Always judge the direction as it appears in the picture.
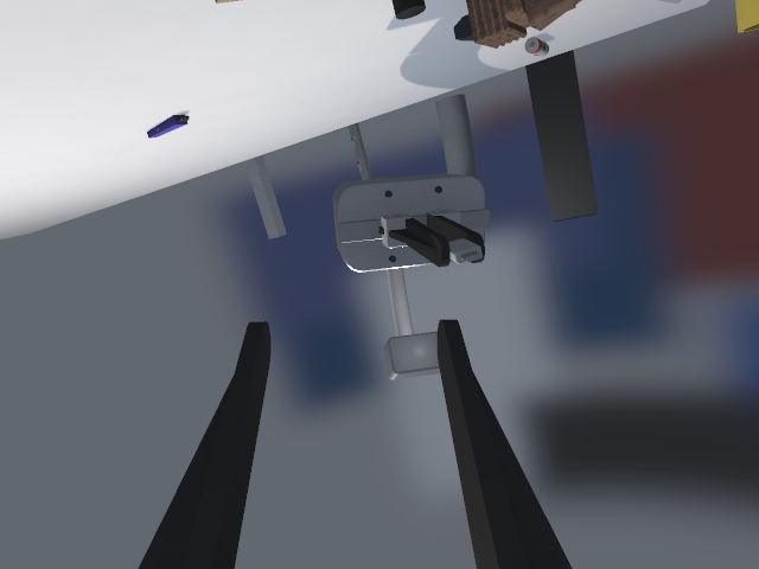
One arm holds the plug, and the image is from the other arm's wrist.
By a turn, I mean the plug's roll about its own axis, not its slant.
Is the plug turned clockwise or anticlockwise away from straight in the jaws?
Anticlockwise
